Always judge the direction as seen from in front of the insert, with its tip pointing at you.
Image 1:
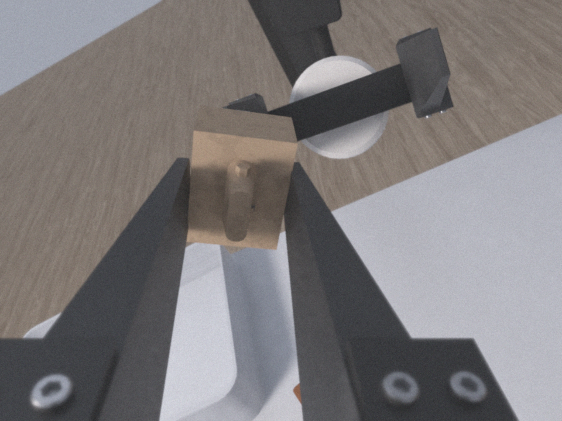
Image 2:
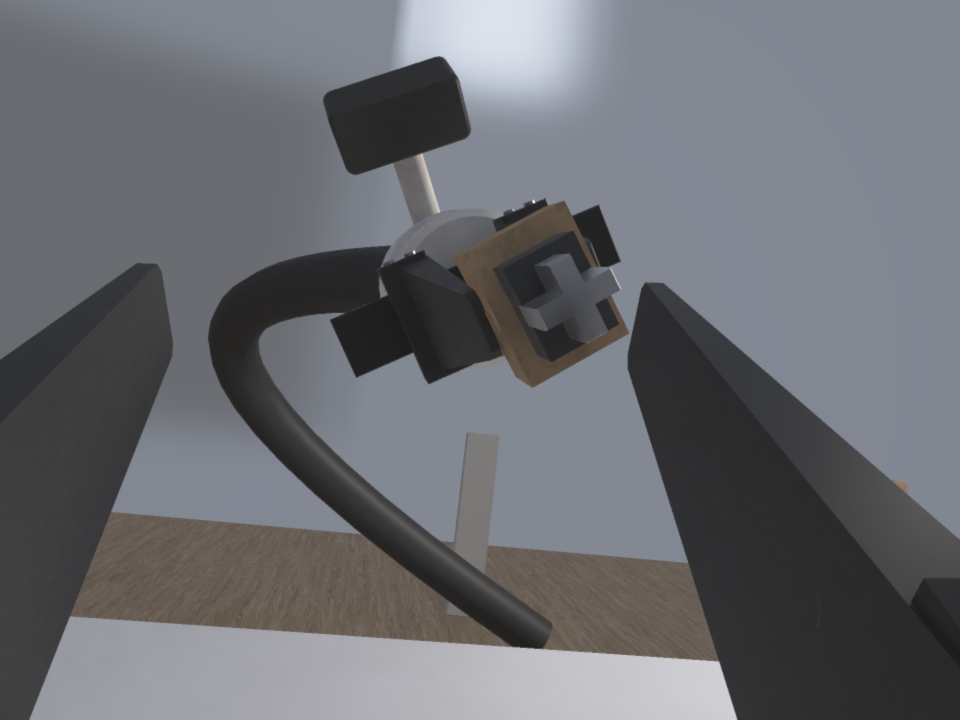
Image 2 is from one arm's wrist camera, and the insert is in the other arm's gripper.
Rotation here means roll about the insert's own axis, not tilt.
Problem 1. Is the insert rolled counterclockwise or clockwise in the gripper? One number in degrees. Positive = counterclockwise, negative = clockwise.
5
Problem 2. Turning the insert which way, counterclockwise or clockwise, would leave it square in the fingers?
clockwise
